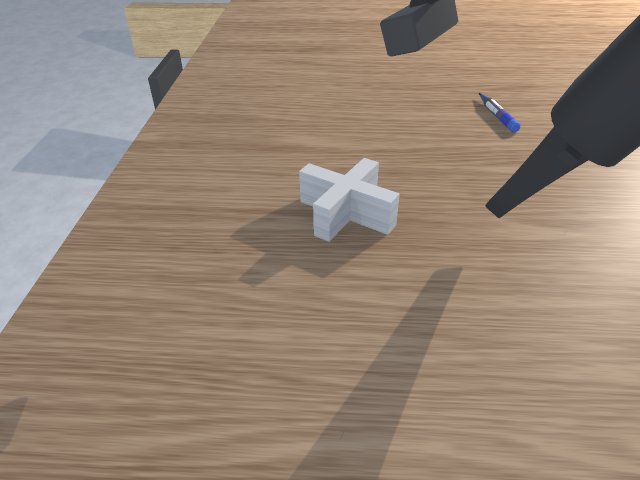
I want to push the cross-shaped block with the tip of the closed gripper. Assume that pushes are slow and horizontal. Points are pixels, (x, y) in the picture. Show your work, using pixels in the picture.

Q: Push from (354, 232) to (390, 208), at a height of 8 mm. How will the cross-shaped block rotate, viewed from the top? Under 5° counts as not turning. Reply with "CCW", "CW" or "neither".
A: Center of mass: (347, 197)
Looking along the push, its line passes 28 mm right of the center of mass.
Pushing on the right turns it counterclockwise.
Answer: CCW
